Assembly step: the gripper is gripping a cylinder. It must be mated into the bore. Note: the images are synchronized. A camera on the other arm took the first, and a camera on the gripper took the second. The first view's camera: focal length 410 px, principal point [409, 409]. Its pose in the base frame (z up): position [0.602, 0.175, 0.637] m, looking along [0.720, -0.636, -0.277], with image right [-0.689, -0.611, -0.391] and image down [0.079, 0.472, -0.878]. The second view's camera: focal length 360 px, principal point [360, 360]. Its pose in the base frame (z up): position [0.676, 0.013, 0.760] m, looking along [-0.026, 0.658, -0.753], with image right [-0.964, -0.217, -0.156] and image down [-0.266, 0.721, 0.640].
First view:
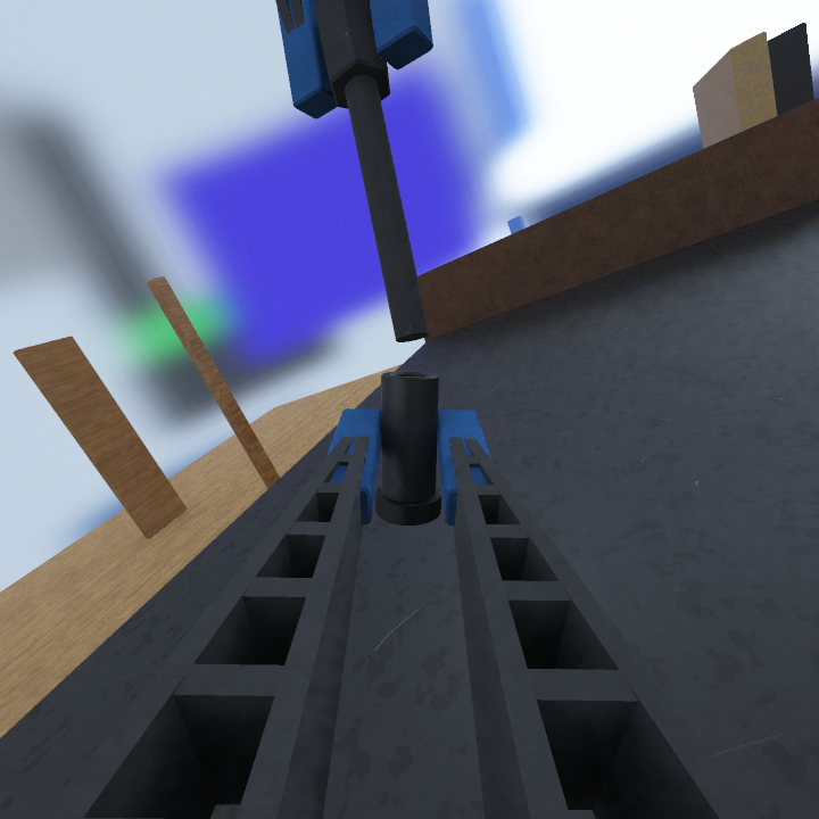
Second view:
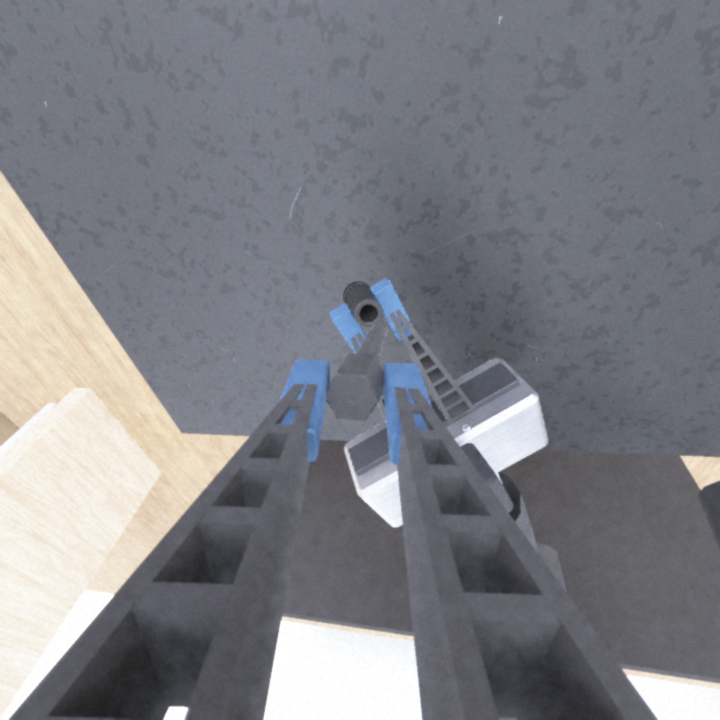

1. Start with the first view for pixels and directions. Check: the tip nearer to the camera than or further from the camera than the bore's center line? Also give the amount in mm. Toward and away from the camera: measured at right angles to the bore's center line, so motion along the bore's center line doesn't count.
Nearer, 5.9 mm
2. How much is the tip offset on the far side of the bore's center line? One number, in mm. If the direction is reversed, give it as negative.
-5.9
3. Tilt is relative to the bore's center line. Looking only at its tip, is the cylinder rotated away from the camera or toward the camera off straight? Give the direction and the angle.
Toward the camera, 13°
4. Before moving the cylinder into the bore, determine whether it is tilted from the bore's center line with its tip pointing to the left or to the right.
Right
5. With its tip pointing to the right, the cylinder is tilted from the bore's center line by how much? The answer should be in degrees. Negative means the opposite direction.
12
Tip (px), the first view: [412, 337]
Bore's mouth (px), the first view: [410, 374]
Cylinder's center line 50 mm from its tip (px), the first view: [368, 123]
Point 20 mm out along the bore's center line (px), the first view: [411, 288]
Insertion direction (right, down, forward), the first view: [-0.01, 0.98, 0.20]
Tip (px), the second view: [379, 329]
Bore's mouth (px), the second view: [369, 313]
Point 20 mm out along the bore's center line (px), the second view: [377, 327]
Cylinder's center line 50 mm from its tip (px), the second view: [364, 365]
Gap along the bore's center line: 8.9 mm
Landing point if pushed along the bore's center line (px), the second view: [375, 323]
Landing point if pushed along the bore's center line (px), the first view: [412, 377]
